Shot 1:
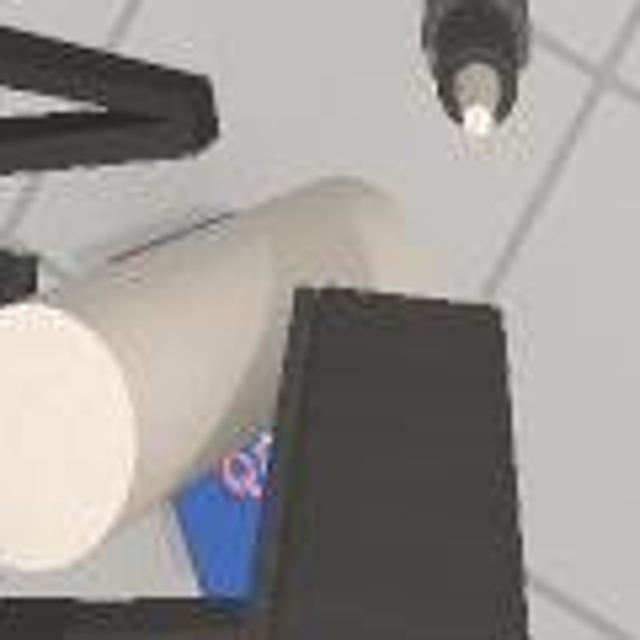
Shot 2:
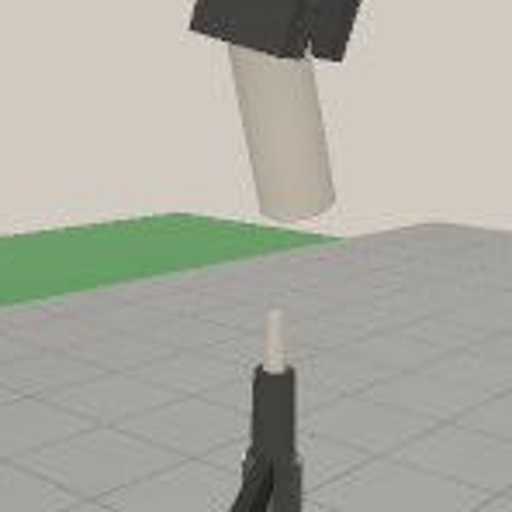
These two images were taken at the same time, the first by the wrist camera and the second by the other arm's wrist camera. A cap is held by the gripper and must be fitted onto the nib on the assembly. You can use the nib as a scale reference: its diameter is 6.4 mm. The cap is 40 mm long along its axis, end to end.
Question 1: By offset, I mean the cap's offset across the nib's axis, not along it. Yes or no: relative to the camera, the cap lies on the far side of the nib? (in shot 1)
Yes
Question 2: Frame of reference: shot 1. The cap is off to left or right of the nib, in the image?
Left
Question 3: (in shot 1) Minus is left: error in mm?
-8 mm
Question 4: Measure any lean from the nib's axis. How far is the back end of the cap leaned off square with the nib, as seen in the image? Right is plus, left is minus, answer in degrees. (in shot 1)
-17°
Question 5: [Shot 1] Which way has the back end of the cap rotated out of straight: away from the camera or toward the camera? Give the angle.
Toward the camera, 8°
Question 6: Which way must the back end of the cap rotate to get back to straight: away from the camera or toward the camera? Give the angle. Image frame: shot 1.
Away from the camera, 8°
